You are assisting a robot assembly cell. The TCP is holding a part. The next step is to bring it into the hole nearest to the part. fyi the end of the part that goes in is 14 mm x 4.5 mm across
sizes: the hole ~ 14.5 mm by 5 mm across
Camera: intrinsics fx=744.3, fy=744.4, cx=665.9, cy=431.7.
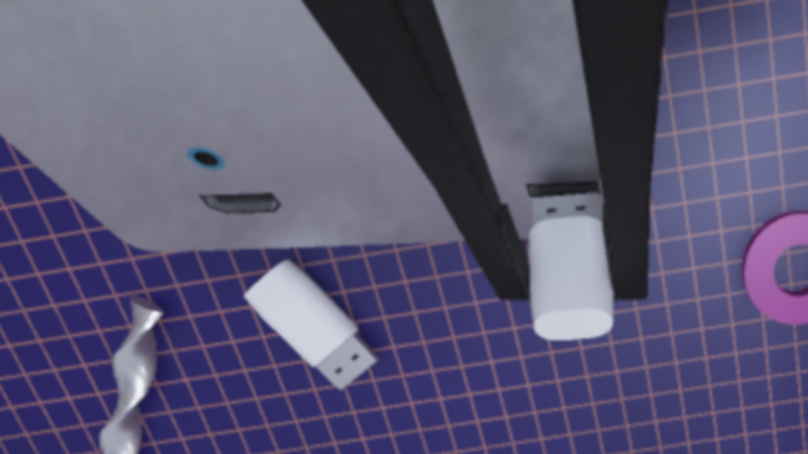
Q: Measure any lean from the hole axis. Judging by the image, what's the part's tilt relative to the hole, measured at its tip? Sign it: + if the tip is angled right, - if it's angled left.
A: -3°
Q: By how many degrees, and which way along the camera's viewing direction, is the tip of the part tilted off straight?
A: 8° away from the camera
